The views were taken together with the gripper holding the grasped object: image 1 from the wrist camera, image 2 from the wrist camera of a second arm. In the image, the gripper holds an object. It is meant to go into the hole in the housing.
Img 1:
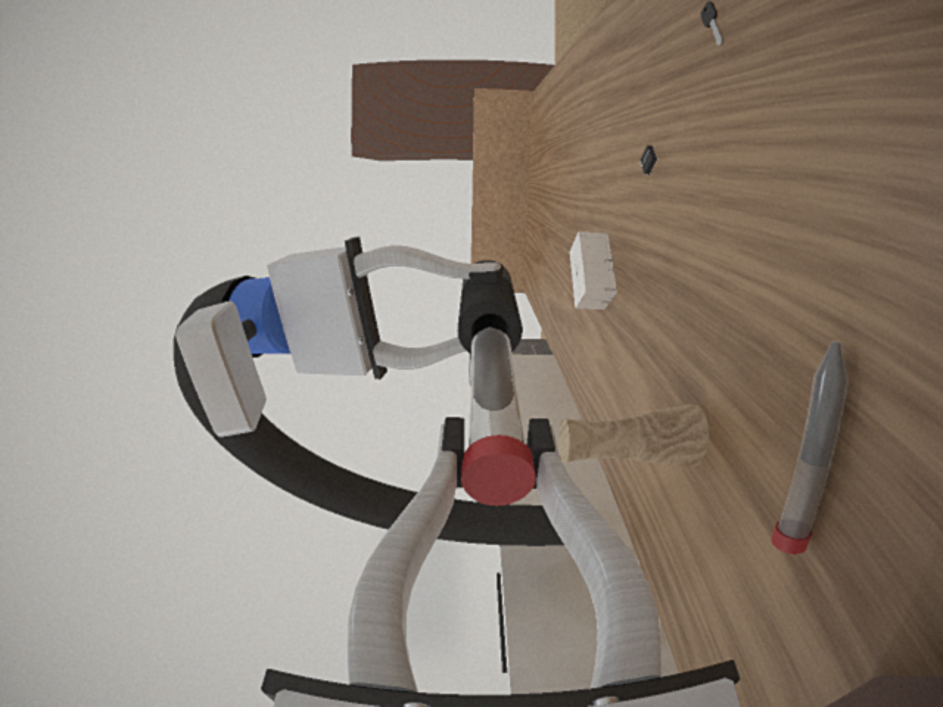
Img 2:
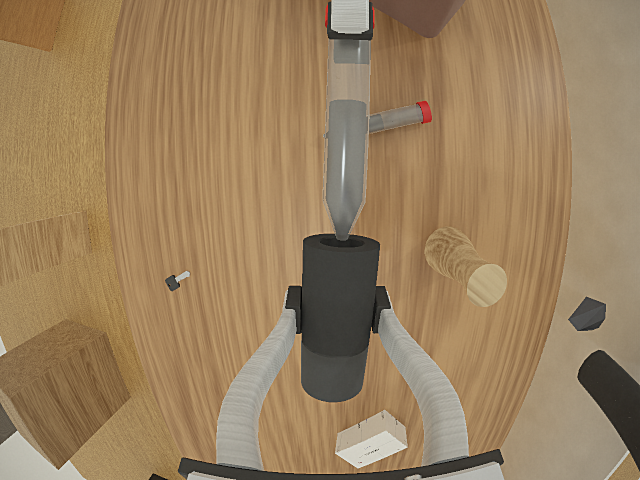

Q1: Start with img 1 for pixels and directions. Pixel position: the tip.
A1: (490, 331)
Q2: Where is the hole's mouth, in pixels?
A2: (490, 331)
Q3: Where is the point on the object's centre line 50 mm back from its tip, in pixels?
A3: (493, 381)
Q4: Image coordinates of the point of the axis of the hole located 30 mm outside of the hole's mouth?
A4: (491, 357)
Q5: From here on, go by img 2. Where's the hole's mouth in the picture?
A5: (341, 241)
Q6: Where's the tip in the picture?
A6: (341, 239)
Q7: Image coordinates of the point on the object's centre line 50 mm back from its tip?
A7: (347, 125)
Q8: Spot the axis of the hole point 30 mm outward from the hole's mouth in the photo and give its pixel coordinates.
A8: (345, 173)
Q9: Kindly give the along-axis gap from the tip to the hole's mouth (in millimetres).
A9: 1 mm
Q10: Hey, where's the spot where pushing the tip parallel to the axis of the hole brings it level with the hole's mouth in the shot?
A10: (341, 241)
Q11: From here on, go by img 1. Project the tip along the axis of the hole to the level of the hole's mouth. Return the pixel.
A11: (490, 331)
